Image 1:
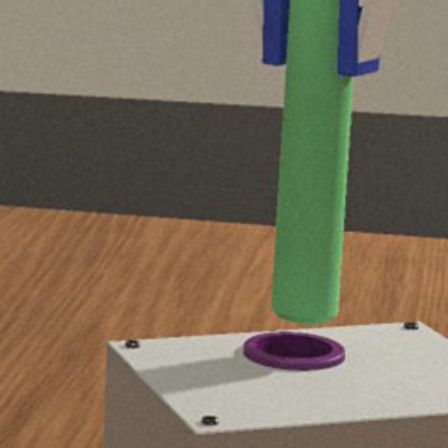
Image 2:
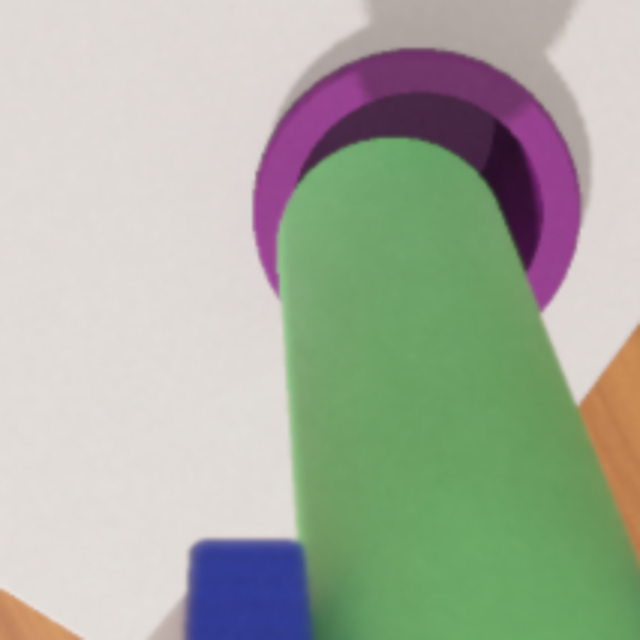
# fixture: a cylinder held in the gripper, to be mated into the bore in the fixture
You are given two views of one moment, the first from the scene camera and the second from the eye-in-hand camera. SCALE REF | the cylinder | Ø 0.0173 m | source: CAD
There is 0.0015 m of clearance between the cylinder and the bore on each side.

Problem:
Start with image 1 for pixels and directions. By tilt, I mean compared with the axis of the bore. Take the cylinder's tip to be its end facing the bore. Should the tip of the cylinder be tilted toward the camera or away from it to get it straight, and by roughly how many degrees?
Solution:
Away from the camera, 2°
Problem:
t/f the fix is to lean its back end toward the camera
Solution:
true
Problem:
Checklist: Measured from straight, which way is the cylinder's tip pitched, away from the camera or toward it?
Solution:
The tip is pitched 2° toward the camera.
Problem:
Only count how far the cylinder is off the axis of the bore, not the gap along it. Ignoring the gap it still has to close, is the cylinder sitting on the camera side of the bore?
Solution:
Yes
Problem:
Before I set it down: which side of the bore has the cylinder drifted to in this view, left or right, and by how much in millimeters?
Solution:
Right, 2 millimeters
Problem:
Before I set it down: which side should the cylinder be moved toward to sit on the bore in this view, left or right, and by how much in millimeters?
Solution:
Left, 2 millimeters
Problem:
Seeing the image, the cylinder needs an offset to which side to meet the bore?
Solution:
The left
